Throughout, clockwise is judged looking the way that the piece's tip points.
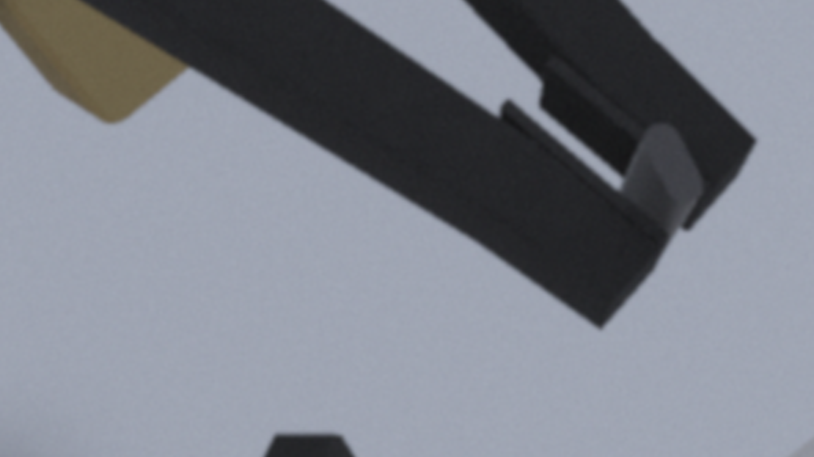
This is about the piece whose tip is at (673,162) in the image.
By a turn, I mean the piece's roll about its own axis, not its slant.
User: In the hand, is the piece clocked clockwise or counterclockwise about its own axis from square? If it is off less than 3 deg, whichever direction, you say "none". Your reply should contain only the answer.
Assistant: counterclockwise

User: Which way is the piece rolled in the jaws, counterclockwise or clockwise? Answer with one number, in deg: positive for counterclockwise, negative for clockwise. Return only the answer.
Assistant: +22.5
